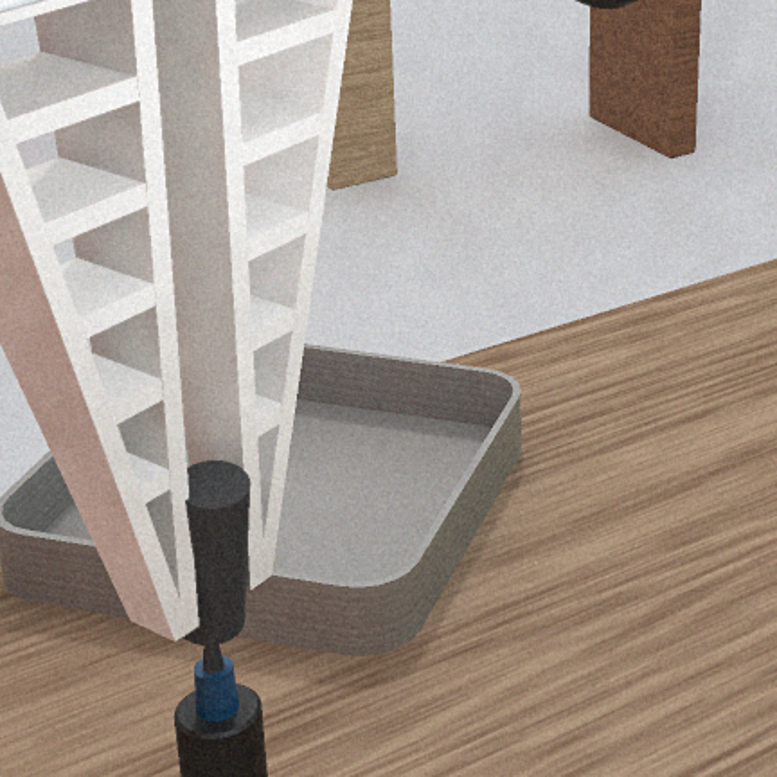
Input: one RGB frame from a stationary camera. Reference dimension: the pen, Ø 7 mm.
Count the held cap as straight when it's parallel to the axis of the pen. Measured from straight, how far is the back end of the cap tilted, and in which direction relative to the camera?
11°, toward the camera
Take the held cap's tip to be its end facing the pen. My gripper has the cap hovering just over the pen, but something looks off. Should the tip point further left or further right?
Further right.
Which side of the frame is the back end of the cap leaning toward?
Right
